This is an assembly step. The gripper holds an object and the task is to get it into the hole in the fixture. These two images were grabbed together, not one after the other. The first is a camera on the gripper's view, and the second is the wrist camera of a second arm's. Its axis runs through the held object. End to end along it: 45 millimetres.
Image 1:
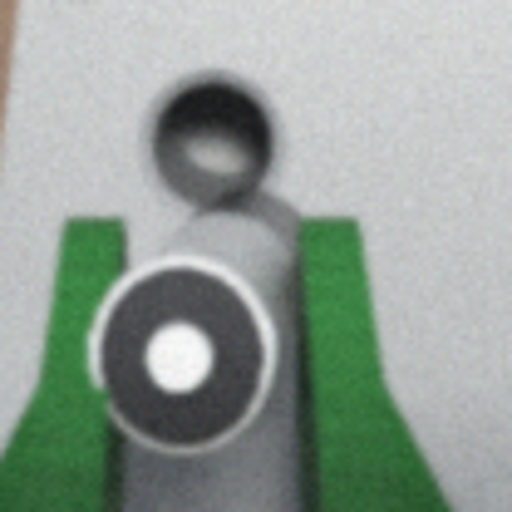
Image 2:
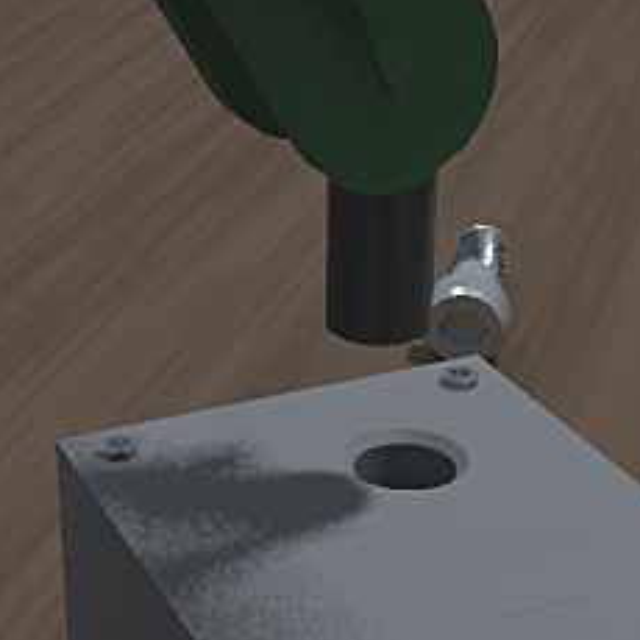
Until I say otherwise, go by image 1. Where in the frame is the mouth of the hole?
[212, 146]
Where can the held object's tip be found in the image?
[248, 256]
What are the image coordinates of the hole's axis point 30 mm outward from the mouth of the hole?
[192, 187]
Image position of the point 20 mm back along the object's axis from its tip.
[223, 293]
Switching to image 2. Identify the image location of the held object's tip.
[378, 328]
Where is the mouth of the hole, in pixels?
[405, 458]
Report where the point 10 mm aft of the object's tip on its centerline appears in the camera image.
[381, 232]
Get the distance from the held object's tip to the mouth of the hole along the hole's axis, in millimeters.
19 mm
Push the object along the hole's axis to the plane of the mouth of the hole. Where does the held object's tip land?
[372, 489]
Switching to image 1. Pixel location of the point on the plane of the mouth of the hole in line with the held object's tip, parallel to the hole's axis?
[254, 223]
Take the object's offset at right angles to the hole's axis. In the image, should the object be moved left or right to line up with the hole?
Left
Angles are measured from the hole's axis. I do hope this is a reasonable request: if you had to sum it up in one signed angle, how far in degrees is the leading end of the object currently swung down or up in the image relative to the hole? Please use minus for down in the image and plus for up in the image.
-2°
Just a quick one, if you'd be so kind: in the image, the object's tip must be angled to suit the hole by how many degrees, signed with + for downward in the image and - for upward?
-2°
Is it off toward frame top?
No
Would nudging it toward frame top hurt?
No
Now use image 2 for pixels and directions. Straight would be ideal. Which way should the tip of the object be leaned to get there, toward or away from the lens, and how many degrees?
Away from the lens, 4°
